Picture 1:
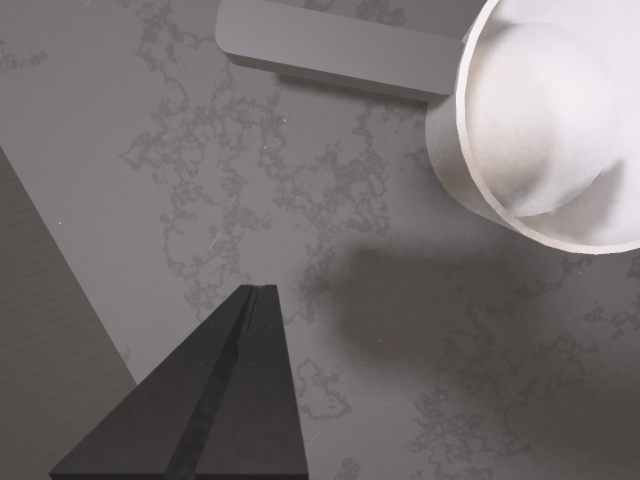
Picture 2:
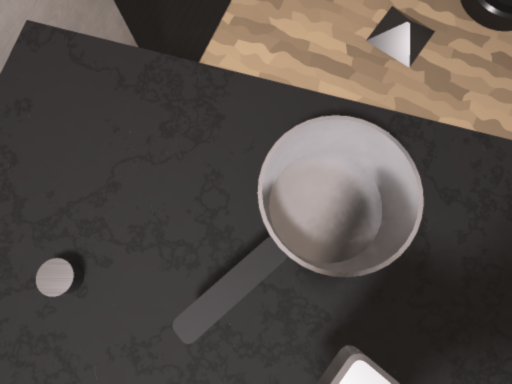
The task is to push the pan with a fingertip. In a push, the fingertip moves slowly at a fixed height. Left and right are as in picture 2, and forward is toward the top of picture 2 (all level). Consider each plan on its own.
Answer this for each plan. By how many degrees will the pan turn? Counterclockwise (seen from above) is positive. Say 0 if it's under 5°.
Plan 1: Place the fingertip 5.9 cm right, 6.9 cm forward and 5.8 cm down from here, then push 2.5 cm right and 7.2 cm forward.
28
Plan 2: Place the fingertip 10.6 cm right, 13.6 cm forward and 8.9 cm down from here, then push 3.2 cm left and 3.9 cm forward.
21
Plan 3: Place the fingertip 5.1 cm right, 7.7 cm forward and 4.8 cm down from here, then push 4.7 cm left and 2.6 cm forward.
-20
